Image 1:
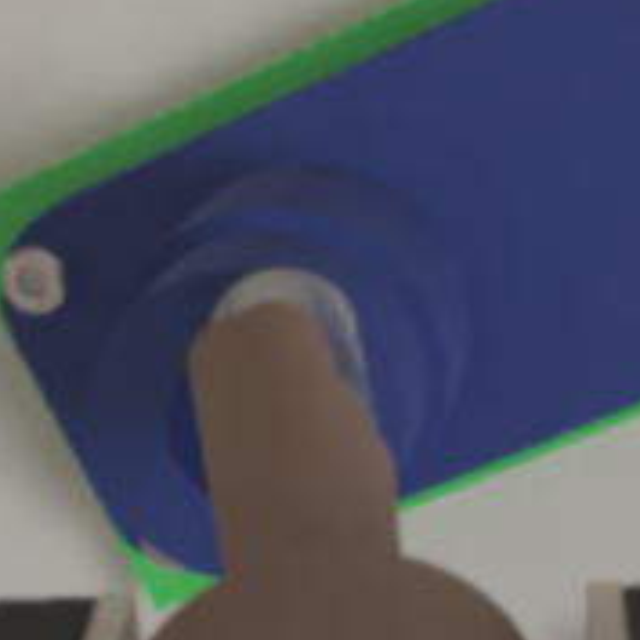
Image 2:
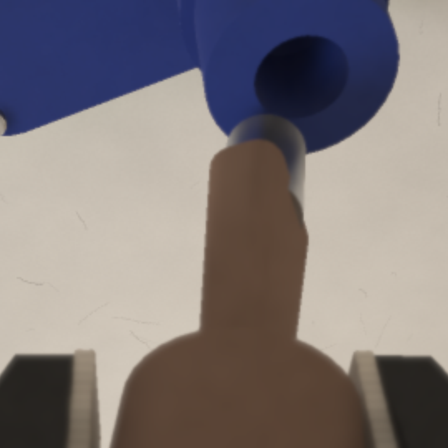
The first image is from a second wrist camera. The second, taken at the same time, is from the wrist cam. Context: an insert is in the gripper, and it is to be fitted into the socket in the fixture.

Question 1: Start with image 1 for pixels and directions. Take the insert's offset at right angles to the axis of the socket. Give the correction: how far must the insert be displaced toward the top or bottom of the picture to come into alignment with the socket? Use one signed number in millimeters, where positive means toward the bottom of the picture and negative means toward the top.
+9 mm
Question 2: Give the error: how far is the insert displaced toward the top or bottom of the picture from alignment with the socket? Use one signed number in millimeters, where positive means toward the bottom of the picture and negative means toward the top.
-9 mm
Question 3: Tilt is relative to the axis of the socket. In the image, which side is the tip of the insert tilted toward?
Left
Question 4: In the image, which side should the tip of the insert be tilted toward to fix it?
Right
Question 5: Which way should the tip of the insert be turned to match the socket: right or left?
Right
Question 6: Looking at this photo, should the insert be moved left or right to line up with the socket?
It should be moved left.
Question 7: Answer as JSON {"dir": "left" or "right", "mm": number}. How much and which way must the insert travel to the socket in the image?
{"dir": "left", "mm": 4}
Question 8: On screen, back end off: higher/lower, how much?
Lower, 10.8°
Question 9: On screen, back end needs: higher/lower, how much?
Higher, 10.8°
